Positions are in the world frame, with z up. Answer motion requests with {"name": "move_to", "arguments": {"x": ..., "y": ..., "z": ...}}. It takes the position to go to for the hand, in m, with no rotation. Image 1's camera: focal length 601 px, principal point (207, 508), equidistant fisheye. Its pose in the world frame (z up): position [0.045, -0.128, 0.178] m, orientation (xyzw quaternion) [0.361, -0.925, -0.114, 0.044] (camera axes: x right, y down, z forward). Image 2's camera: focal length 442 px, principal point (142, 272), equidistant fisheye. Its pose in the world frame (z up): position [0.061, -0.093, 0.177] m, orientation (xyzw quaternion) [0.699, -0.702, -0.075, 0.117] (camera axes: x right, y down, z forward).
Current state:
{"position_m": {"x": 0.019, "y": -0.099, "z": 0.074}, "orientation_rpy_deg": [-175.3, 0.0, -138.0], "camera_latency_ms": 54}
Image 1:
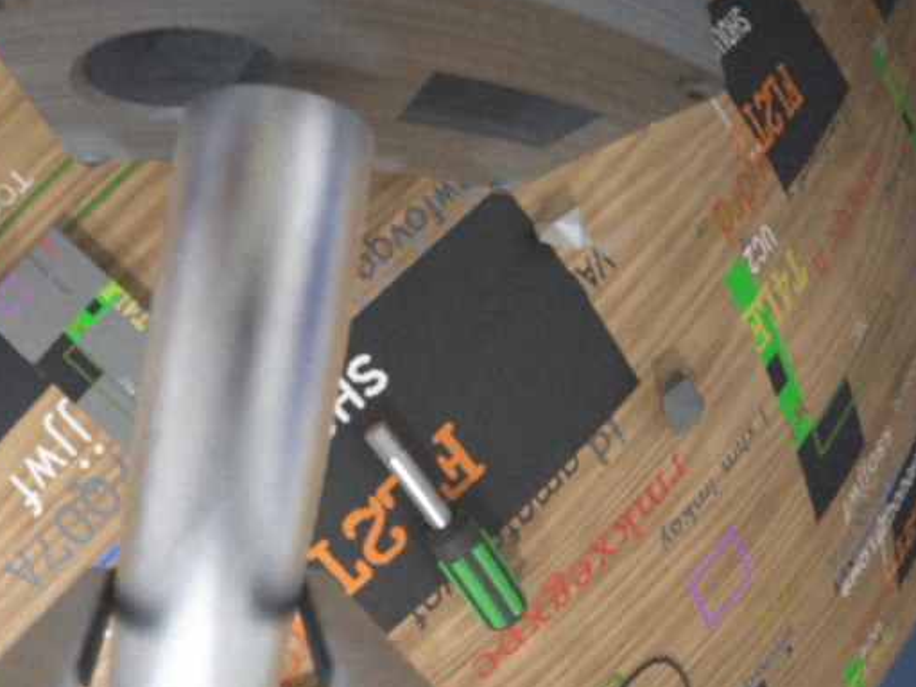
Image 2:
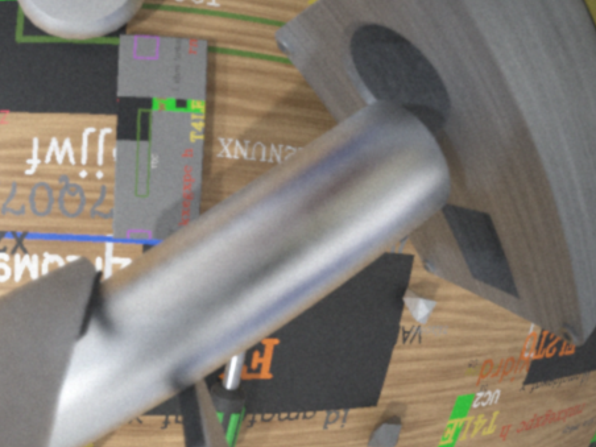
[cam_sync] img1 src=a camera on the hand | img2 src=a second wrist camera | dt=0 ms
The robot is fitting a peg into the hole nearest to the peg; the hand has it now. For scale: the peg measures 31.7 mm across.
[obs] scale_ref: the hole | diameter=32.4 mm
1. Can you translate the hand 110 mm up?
{"name": "move_to", "arguments": {"x": 0.019, "y": -0.099, "z": 0.184}}
